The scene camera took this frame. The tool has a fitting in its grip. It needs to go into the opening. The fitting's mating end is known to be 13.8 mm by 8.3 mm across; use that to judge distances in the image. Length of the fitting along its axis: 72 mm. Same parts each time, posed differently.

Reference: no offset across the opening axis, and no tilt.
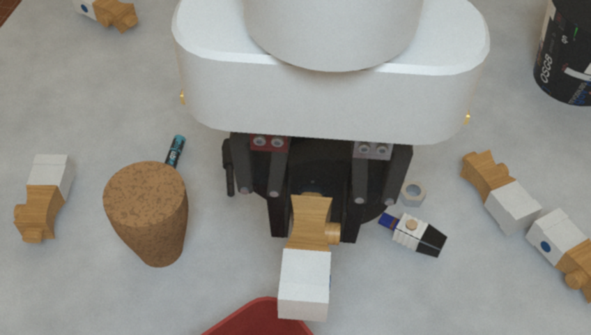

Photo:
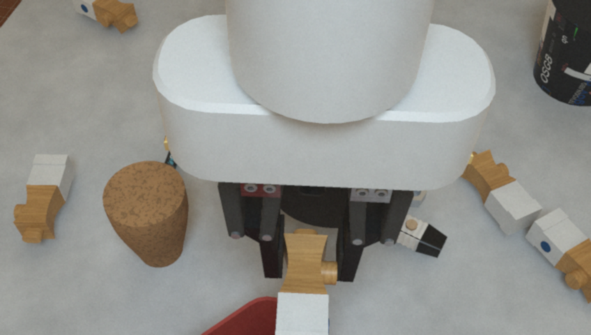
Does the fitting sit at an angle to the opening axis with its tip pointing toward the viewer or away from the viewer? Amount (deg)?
0.1 degrees away

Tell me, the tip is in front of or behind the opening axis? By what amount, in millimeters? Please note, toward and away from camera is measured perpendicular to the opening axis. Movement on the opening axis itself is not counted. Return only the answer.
0.8 mm in front

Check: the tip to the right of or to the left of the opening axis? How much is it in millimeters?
1.8 mm left

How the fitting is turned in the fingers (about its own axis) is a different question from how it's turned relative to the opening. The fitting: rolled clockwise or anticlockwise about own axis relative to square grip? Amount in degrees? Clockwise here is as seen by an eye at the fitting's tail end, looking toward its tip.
0.0 degrees

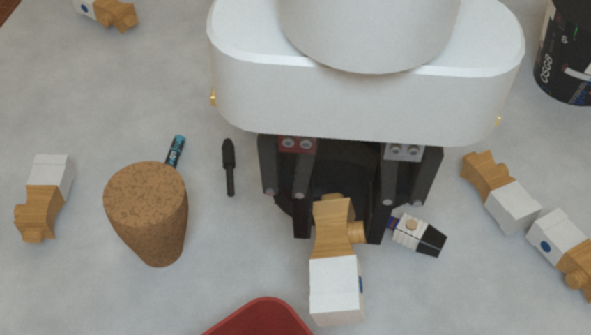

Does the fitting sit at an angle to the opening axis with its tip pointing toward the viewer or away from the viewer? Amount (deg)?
6.3 degrees toward

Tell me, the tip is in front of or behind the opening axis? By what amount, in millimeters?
1.2 mm in front

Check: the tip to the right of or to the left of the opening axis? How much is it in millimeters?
12.0 mm right

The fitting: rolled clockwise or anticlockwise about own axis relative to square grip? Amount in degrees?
13.4 degrees anticlockwise

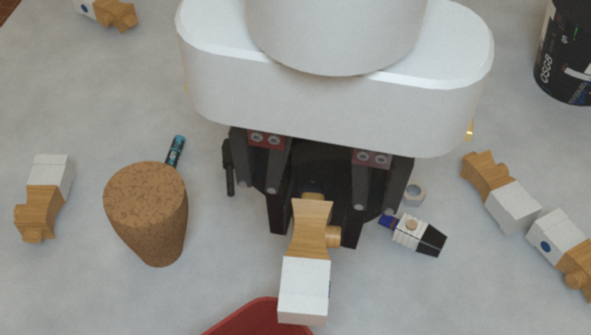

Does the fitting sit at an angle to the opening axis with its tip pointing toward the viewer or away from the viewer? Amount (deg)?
9.2 degrees toward

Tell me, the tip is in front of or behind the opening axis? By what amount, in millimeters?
3.1 mm in front

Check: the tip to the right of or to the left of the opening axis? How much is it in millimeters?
0.7 mm right

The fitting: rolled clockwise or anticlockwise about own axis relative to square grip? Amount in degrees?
1.1 degrees clockwise

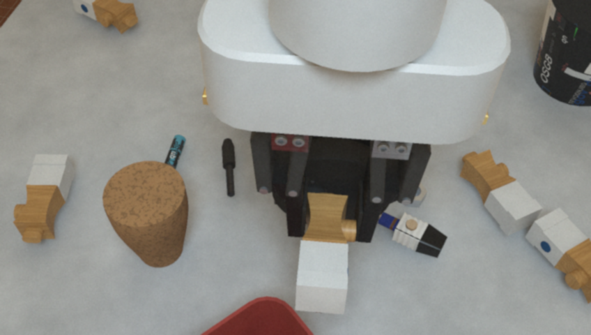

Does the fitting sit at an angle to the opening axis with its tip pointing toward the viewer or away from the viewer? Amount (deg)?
8.3 degrees away

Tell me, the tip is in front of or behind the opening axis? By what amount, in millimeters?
5.1 mm behind

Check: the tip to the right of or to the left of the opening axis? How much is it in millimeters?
9.0 mm right

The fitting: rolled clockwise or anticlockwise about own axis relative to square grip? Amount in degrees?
0.0 degrees

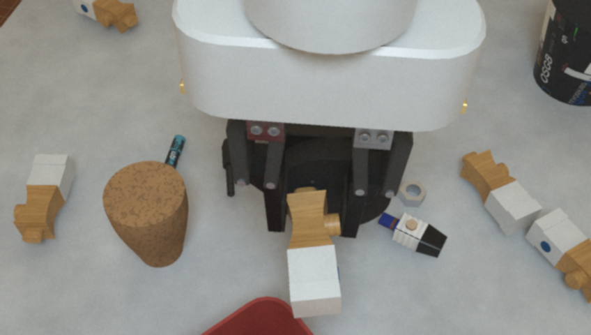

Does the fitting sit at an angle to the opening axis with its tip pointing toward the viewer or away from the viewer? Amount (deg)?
2.5 degrees toward

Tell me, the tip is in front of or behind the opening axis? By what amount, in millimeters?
1.8 mm in front

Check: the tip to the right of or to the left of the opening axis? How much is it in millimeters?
3.9 mm left

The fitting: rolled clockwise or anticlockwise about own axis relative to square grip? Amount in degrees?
5.5 degrees anticlockwise

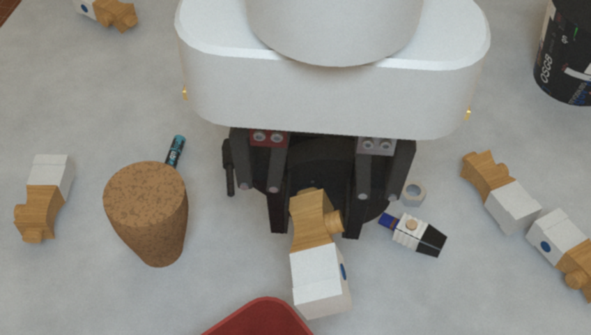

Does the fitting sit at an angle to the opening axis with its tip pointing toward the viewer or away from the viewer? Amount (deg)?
1.5 degrees toward

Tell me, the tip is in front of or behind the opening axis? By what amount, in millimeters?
0.4 mm in front

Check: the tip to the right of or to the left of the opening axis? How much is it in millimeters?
2.5 mm left

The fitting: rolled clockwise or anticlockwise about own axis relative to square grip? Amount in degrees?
19.2 degrees anticlockwise

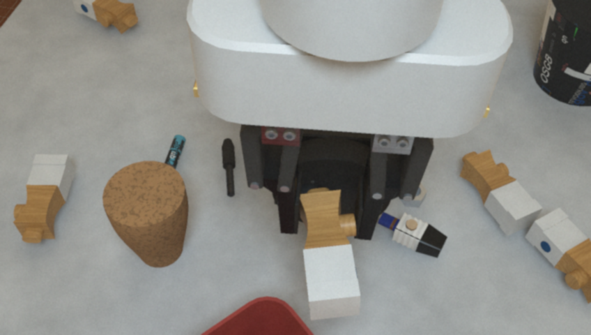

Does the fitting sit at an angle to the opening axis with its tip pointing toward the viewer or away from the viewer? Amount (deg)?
0.1 degrees toward

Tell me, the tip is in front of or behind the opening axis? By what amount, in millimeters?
5.9 mm in front

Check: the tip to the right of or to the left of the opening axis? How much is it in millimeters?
3.8 mm right

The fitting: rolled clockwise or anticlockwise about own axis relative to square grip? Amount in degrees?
4.5 degrees anticlockwise
